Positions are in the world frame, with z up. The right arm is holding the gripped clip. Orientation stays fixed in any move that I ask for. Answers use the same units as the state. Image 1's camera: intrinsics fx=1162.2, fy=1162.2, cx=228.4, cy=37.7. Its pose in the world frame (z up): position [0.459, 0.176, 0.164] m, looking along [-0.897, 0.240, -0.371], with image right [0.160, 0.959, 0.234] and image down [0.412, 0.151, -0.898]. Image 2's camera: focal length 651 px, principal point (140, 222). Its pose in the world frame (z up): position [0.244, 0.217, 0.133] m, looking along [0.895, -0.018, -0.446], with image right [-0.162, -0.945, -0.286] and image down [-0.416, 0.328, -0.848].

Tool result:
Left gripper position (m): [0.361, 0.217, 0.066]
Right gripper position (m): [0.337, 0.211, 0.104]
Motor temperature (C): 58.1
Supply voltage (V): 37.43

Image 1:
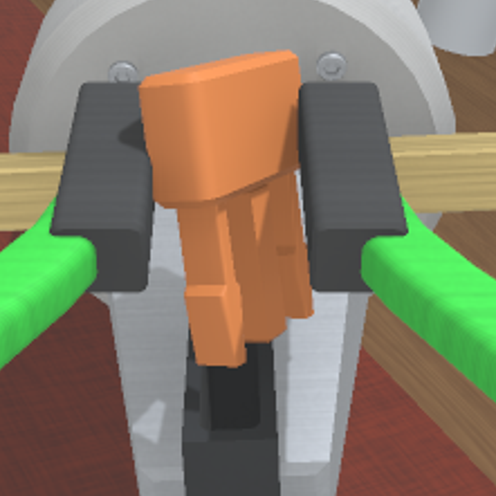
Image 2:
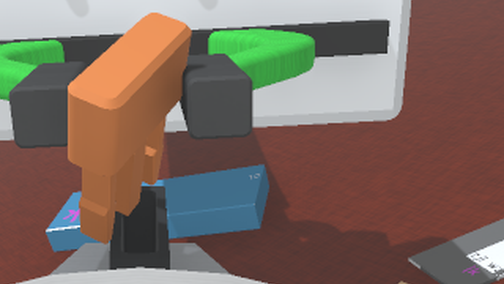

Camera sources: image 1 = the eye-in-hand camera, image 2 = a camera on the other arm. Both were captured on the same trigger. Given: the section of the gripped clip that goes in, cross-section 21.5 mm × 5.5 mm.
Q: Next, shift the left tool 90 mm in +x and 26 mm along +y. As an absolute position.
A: [0.451, 0.243, 0.066]
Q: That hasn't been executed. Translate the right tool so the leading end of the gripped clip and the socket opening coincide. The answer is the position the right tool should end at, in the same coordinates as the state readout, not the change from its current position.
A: [0.337, 0.209, 0.100]
